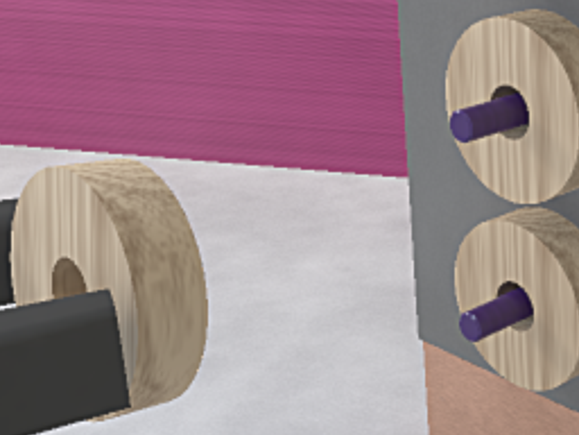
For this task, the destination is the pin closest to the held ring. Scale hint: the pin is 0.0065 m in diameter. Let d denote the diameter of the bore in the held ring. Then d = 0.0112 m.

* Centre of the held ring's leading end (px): (140, 280)
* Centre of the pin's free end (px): (459, 127)
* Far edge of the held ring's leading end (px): (84, 295)
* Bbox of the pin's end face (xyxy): [449, 113, 469, 141]
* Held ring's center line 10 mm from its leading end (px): (75, 294)
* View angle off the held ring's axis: 63°
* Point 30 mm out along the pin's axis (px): (328, 165)
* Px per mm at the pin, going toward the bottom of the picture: 5.3
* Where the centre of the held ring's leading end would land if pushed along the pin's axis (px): (461, 173)
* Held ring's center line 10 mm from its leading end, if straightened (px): (75, 302)
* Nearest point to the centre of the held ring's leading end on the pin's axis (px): (132, 224)
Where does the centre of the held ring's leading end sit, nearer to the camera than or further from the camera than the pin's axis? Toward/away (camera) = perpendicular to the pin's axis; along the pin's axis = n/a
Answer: Further
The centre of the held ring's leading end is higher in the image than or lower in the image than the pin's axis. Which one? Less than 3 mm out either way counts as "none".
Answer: Lower
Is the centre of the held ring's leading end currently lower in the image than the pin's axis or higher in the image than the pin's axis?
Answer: Lower
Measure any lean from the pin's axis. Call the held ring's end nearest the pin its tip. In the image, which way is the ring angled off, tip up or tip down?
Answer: Tip down
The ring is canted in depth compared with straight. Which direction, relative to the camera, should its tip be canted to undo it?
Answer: Toward the camera
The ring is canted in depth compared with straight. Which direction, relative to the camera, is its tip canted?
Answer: Away from the camera
